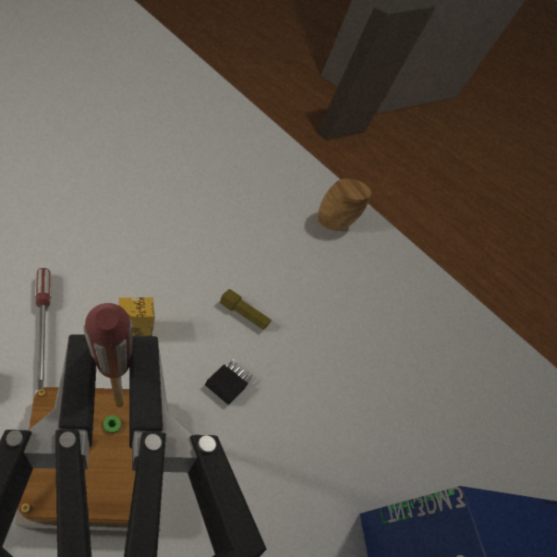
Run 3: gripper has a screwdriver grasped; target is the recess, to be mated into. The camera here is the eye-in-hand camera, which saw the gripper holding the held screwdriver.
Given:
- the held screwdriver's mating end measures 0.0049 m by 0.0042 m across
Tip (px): [119, 403]
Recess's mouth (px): [112, 423]
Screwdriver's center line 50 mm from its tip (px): [116, 383]
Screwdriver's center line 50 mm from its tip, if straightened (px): [121, 359]
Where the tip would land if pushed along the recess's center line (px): [118, 419]

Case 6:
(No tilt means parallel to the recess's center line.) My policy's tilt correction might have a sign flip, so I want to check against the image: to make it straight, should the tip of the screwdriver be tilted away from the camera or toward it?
The tip should be tilted toward the camera.

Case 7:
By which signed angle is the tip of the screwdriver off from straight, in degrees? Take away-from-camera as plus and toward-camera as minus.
+13.3°

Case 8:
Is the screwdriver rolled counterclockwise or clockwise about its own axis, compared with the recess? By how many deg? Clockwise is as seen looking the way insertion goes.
Unclear from this view: somewhere between 13.0° clockwise and 18.0° counterclockwise. A closer look or another angle would help.

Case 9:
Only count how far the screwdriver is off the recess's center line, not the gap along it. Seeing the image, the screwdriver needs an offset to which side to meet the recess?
The left

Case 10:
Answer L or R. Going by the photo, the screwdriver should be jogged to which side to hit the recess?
L

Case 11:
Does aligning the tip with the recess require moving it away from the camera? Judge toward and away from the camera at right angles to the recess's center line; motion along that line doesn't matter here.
No

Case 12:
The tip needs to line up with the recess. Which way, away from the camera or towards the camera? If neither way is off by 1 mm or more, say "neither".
Towards
